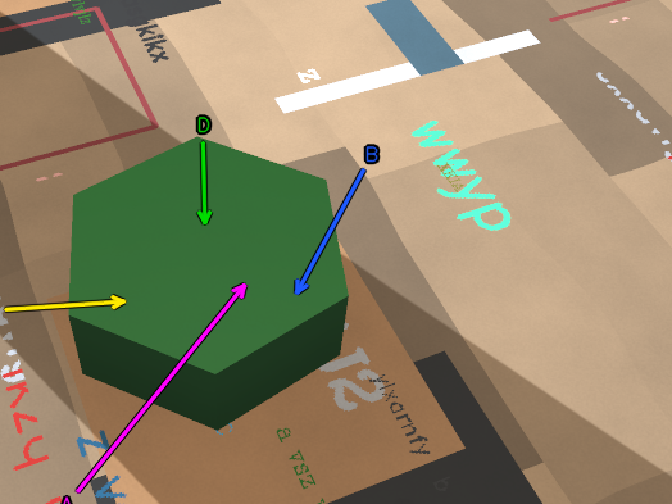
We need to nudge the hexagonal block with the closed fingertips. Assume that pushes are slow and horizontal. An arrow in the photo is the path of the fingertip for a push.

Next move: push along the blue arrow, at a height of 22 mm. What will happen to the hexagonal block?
It slides, and turns clockwise by about 30° (seen from above).
